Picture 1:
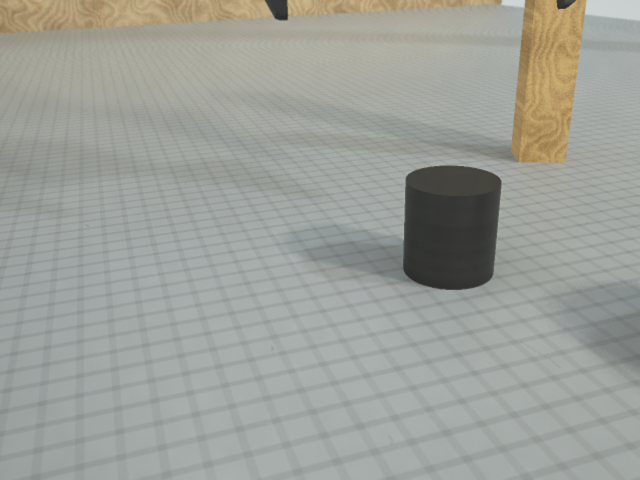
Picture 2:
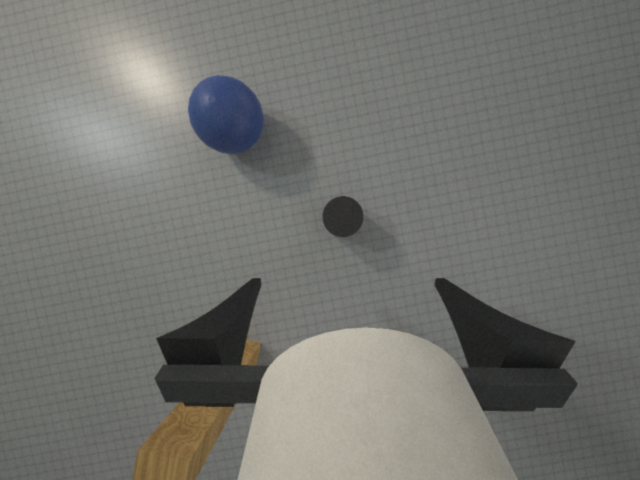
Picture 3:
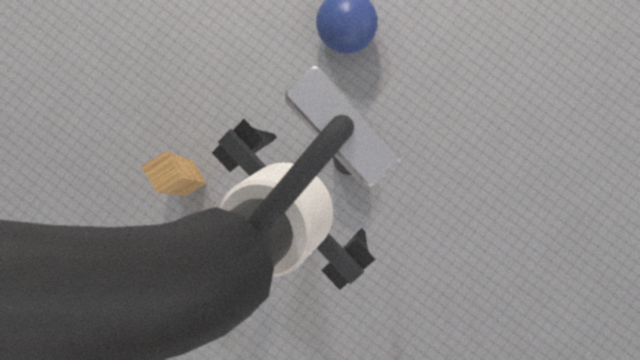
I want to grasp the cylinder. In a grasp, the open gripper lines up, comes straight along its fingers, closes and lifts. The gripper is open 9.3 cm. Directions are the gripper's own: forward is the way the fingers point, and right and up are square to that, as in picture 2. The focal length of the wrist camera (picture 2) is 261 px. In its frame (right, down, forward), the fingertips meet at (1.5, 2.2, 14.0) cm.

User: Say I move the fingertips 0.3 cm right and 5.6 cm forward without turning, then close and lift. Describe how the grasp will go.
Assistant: A finger catches its edge, and pushes it aside.
